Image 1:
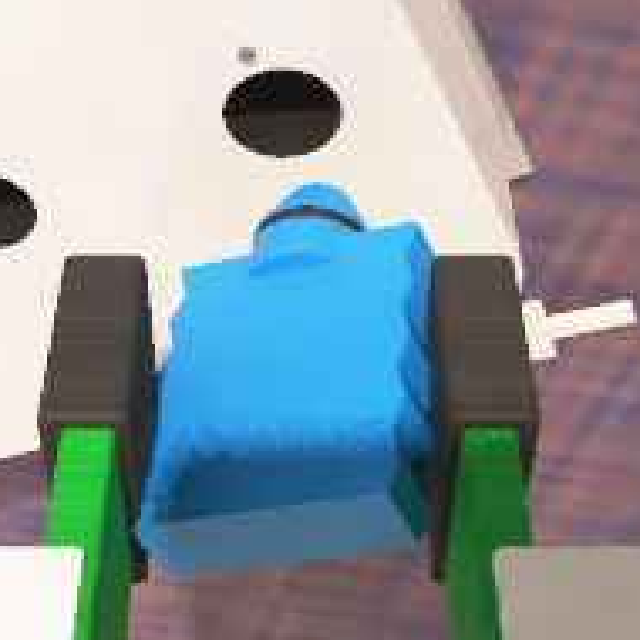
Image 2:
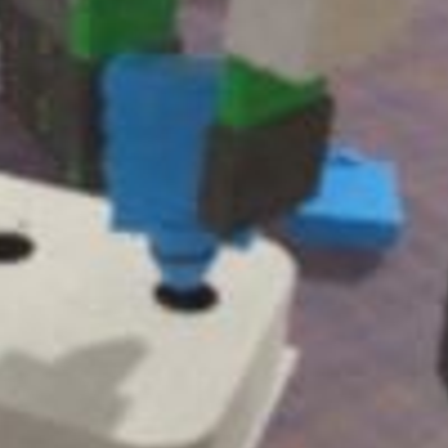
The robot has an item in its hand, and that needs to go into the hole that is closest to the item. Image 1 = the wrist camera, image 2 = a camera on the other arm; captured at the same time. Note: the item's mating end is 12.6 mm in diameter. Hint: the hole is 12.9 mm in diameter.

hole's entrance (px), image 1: [282, 114]
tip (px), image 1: [320, 206]
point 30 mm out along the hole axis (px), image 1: [281, 335]
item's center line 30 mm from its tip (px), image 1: [285, 444]
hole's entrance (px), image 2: [185, 294]
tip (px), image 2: [184, 278]
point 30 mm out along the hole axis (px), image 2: [199, 150]
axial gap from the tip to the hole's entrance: 8 mm
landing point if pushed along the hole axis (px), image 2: [180, 316]
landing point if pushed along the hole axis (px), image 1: [319, 153]
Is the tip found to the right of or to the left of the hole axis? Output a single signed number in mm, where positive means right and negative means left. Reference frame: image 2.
-1
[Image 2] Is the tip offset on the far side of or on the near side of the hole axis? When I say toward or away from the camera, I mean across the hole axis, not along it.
near side
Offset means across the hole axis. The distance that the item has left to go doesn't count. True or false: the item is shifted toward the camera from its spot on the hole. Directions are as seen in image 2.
True
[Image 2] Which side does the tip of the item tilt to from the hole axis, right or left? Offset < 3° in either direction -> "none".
right
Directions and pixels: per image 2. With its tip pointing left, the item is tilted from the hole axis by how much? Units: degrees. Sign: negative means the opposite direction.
-5
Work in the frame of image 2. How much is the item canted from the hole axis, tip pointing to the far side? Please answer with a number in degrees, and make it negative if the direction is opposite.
-5
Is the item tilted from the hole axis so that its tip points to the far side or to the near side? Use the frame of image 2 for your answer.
near side
